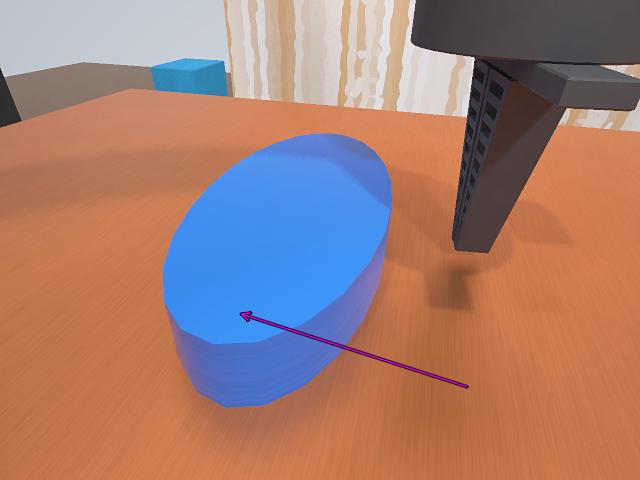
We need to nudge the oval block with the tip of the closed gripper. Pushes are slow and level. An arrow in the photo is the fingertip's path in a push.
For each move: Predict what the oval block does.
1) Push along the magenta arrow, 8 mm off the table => It slides, and turns clockwise by about 25° (seen from above).
